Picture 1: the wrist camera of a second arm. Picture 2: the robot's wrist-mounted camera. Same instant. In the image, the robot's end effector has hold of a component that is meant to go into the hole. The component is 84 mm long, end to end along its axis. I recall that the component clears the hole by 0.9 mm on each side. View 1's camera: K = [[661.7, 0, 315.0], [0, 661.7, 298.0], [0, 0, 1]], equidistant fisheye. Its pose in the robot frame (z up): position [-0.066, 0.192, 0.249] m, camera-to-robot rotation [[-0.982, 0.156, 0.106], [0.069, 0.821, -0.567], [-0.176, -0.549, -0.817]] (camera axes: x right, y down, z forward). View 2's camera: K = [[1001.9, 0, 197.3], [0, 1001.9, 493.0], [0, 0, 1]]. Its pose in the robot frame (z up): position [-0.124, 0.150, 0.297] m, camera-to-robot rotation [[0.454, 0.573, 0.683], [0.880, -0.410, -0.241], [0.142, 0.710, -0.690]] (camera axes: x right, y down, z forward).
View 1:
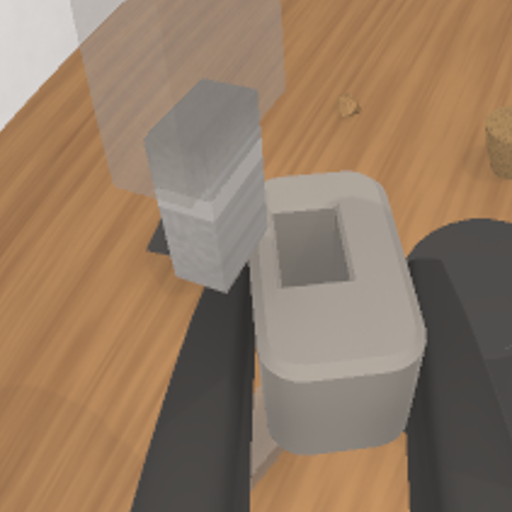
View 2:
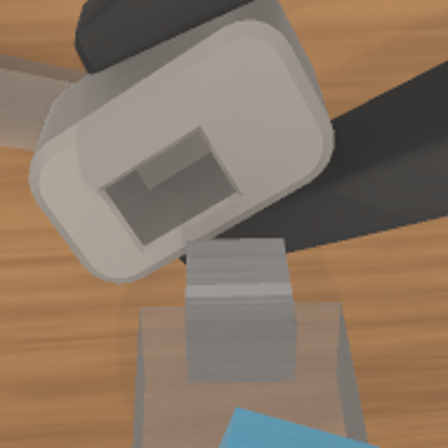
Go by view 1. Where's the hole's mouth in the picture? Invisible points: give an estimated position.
(309, 242)
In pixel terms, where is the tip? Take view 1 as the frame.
(223, 253)
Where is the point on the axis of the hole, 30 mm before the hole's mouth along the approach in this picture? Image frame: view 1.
(307, 66)
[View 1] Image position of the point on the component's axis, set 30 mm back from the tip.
(196, 71)
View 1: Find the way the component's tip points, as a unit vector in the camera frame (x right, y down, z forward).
[0.00, 0.62, 0.78]
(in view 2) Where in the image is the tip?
(235, 264)
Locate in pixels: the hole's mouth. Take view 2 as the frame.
(170, 192)
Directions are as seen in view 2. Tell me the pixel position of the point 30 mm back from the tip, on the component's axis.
(242, 379)
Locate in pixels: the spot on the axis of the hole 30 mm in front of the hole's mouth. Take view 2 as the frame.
(164, 297)
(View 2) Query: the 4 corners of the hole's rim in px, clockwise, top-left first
(103, 191), (198, 132), (236, 194), (143, 248)
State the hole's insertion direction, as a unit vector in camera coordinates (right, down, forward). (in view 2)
[0.00, -0.62, 0.78]
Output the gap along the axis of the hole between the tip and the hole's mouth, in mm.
2.4 mm
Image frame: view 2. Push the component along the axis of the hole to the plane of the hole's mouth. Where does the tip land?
(234, 256)
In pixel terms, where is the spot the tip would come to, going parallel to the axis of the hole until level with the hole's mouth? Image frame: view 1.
(225, 264)
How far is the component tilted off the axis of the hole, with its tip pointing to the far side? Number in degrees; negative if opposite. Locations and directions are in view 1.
0
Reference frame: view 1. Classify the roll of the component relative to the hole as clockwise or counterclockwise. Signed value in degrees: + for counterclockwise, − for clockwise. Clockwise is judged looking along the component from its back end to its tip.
-30
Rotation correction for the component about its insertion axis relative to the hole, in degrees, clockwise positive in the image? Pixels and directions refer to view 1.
-30
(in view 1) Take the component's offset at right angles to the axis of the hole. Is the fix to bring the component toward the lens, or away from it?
Away from the lens, 3.0 mm.
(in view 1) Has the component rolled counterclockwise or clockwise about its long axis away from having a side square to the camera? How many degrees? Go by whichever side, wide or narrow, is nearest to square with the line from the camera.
clockwise, 35 degrees
